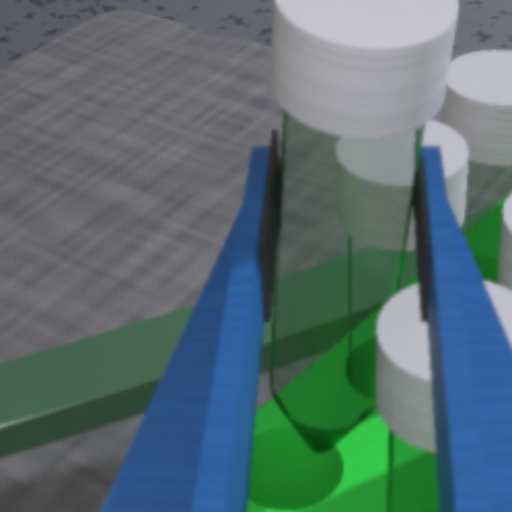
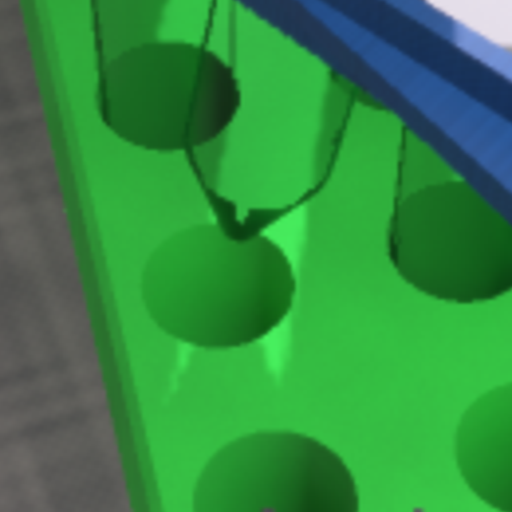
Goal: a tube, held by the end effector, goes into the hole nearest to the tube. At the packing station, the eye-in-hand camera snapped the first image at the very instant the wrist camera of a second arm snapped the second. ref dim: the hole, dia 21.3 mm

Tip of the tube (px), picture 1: (320, 442)
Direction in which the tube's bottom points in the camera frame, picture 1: [-0.08, 0.82, 0.56]
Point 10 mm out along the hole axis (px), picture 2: (217, 240)
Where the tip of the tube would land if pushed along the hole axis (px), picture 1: (320, 461)
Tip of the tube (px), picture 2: (238, 226)
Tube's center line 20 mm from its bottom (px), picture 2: (262, 136)
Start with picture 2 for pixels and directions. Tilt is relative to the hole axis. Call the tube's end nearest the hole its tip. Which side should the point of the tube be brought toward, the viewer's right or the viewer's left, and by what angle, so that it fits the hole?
The viewer's right, 9°
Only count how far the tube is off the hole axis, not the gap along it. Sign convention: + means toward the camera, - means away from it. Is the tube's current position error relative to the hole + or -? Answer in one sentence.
The error is -.
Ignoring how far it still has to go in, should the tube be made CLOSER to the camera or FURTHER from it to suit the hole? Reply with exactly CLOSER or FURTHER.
CLOSER
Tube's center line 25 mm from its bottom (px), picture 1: (329, 357)
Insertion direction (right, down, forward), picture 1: [0.00, 0.89, 0.45]
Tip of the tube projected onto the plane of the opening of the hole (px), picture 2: (238, 250)
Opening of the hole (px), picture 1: (287, 467)
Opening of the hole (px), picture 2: (218, 284)
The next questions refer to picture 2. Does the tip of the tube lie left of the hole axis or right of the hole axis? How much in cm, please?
0.29 cm right
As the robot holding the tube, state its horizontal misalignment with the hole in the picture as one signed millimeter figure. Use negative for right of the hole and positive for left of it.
-2.9 mm
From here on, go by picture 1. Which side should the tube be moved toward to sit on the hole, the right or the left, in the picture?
left
